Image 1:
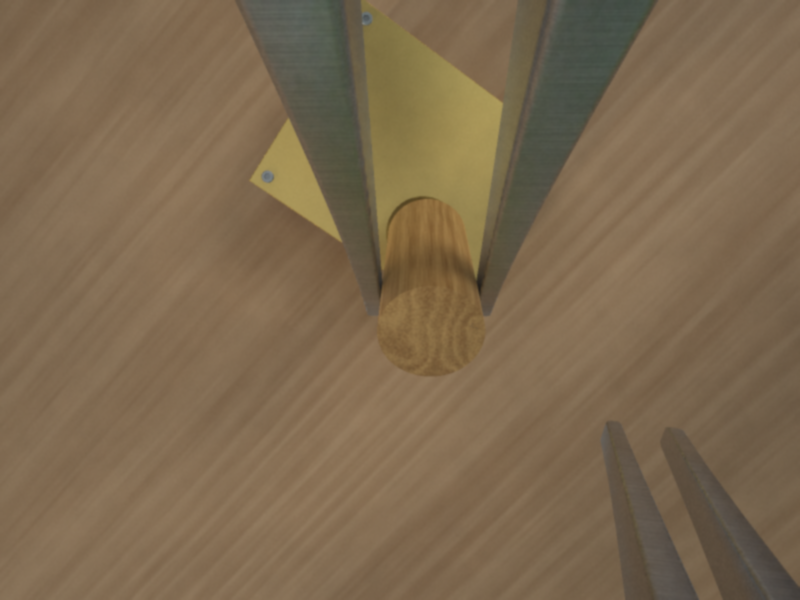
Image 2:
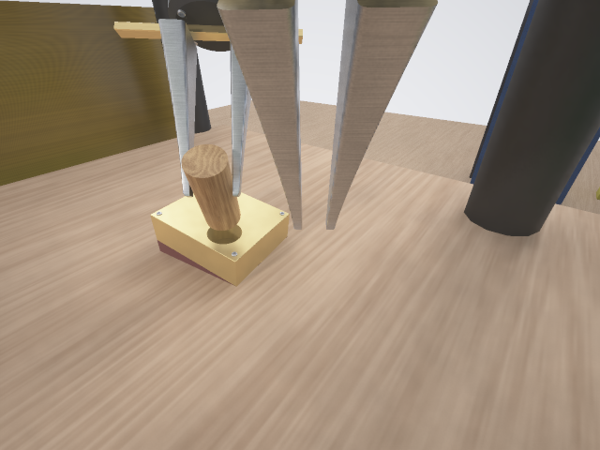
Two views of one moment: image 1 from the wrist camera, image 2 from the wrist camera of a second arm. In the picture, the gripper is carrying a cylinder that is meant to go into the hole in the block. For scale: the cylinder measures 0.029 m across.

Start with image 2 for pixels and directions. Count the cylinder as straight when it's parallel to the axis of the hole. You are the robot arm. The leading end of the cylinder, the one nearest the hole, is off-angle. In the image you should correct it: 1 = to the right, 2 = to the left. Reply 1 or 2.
2

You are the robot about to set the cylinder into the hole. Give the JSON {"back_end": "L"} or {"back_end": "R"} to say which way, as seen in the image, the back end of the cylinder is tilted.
{"back_end": "L"}

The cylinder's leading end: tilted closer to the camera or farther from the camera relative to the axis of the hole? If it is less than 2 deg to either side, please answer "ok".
farther

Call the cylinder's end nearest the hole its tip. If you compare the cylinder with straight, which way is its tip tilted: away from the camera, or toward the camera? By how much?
Away from the camera, 20 degrees

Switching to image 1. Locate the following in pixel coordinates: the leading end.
(426, 236)

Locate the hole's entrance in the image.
(422, 233)

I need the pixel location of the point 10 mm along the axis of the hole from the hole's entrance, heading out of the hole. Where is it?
(424, 234)

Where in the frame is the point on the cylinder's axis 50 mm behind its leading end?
(429, 303)

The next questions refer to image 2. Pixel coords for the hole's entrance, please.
(224, 232)

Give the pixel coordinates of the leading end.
(223, 215)

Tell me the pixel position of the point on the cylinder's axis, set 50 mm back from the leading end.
(210, 176)

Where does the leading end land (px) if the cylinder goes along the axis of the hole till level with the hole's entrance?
(224, 232)

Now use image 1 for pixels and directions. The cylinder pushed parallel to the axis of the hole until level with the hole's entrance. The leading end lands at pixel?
(422, 234)
